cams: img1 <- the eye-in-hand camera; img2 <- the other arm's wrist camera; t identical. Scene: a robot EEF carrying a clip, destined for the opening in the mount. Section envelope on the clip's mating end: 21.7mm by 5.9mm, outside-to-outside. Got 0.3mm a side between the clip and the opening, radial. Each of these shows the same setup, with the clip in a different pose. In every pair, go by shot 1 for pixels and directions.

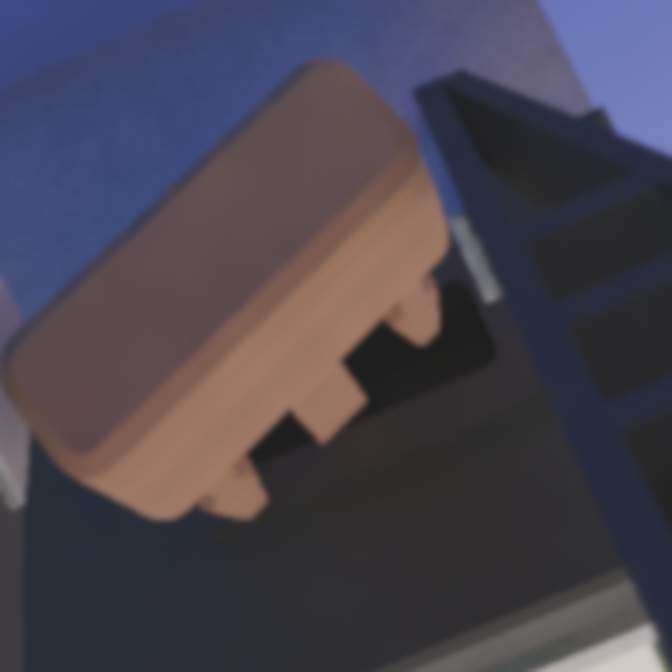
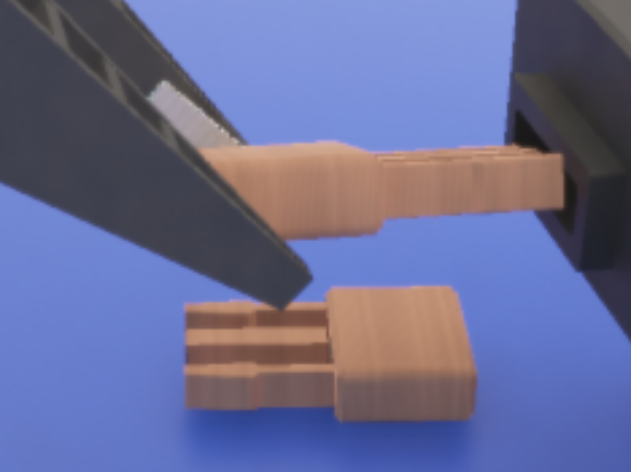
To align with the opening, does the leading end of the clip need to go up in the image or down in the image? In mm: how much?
up, 1.1 mm

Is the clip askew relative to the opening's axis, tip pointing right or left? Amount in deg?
left, 3 deg

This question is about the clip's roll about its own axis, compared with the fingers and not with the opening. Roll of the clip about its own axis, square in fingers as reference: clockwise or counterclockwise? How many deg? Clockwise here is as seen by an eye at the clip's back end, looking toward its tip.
counterclockwise, 21 deg

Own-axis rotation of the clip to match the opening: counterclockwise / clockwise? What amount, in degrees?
clockwise, 21 deg

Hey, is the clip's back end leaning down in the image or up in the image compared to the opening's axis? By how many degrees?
up, 1 deg

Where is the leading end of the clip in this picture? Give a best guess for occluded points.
(317, 390)

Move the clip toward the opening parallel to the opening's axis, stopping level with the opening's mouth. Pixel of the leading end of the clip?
(321, 394)

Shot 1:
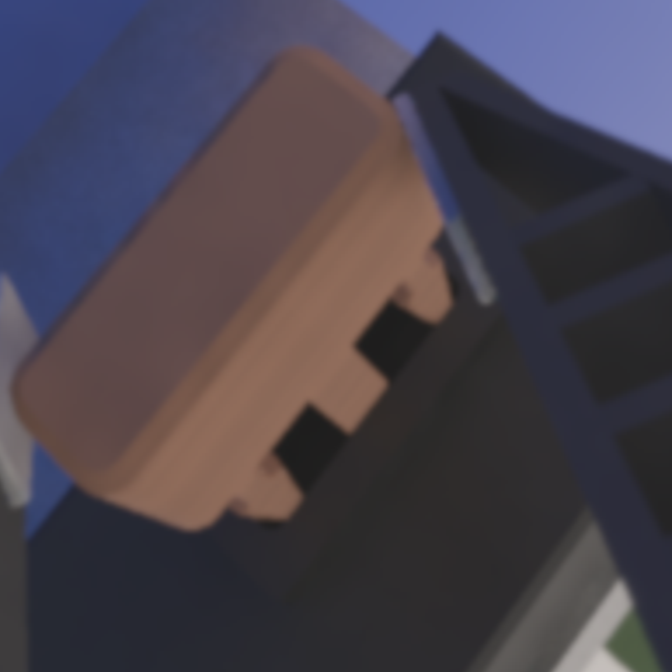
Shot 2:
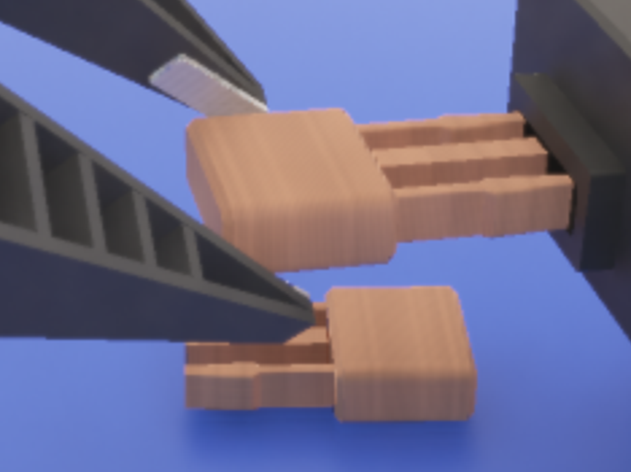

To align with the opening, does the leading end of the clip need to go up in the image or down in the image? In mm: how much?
up, 0.2 mm

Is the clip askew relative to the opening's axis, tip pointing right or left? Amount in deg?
0 deg

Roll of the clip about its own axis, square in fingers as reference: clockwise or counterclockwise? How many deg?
counterclockwise, 28 deg

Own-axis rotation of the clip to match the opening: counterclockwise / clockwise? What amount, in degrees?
0 deg

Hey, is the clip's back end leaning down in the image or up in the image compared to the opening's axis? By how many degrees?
0 deg

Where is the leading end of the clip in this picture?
(338, 381)

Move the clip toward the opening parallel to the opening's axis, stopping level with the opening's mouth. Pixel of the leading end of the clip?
(339, 382)

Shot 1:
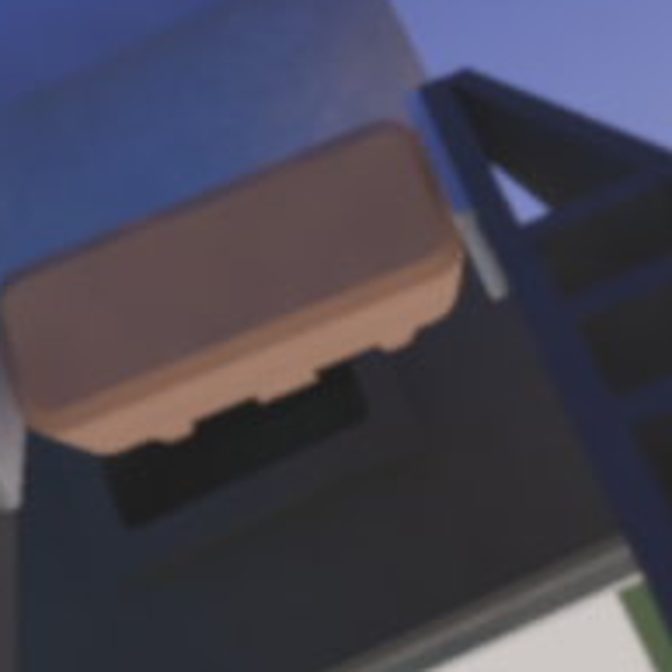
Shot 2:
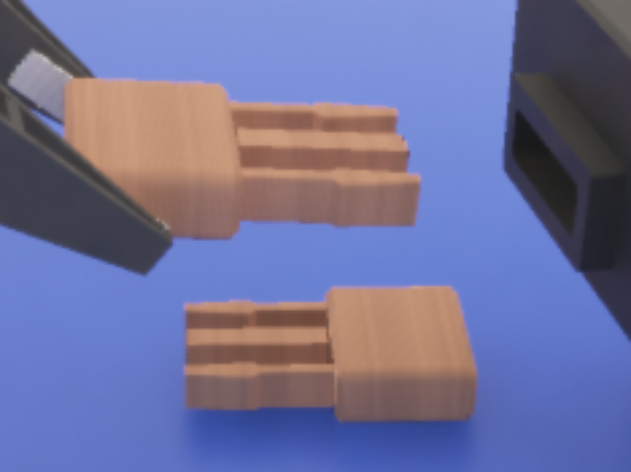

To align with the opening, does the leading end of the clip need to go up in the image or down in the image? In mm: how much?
down, 4.4 mm

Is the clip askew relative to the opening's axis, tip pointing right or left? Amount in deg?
left, 7 deg

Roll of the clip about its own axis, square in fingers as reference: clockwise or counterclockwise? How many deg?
0 deg

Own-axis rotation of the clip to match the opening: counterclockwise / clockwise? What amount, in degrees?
counterclockwise, 2 deg

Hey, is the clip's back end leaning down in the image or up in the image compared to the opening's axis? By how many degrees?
down, 1 deg

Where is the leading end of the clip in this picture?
(274, 351)

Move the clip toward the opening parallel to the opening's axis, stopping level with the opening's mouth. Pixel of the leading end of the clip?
(309, 374)

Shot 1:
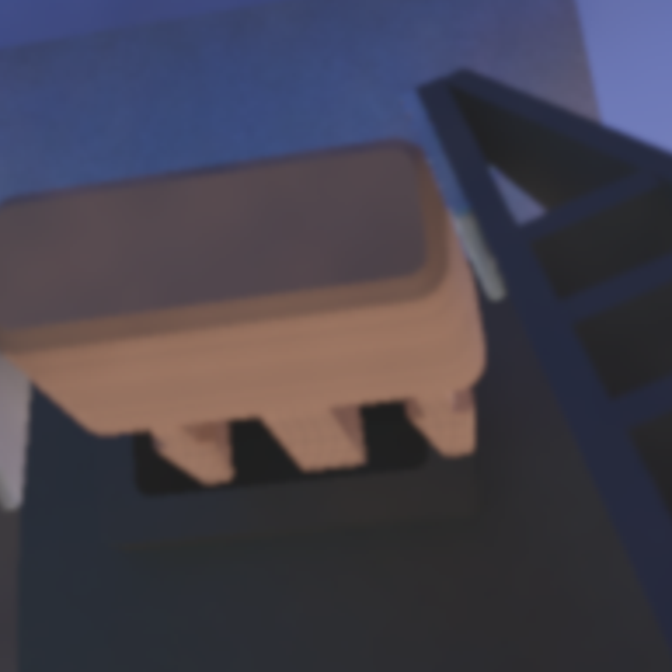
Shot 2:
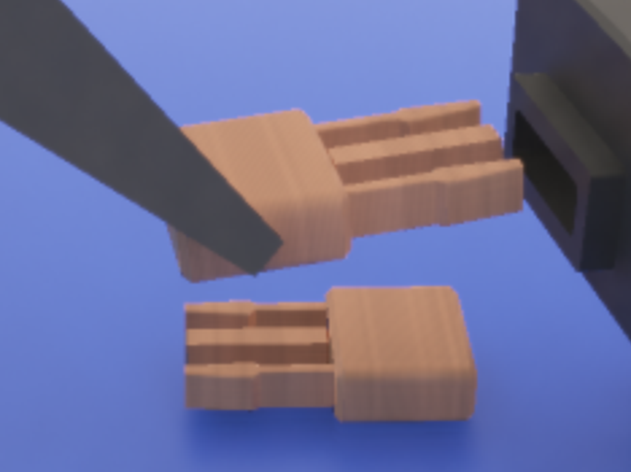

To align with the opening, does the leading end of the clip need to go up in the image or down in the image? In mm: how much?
down, 0.1 mm

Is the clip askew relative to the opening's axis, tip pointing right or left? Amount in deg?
left, 1 deg

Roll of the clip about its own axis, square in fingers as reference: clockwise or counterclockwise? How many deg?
clockwise, 15 deg

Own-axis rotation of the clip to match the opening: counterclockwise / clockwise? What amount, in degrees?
clockwise, 1 deg

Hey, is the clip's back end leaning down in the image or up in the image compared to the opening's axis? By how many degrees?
up, 5 deg

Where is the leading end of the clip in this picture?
(330, 424)

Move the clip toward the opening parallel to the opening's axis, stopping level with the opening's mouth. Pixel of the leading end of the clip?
(340, 431)

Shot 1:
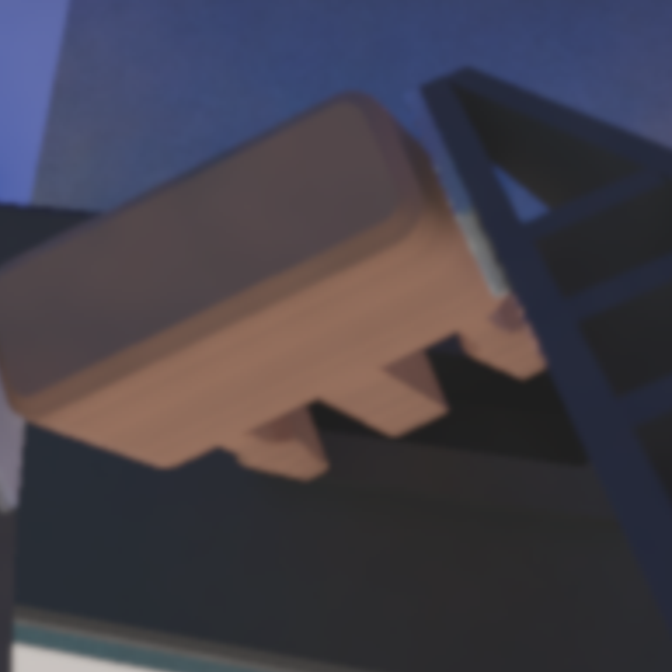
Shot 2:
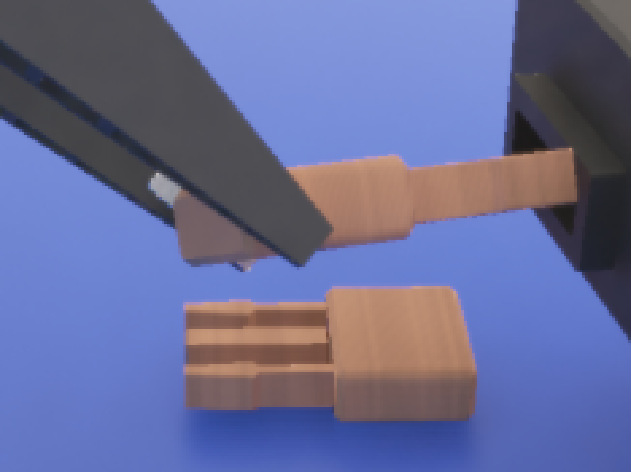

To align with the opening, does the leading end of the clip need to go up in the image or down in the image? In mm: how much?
down, 0.8 mm

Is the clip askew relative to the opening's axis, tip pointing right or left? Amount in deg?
right, 9 deg

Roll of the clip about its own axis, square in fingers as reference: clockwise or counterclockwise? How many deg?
0 deg

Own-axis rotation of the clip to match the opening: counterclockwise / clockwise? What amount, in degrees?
clockwise, 29 deg

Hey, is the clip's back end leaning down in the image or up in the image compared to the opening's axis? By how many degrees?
0 deg

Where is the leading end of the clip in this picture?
(406, 383)

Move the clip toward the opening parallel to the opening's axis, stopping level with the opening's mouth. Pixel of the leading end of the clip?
(409, 388)
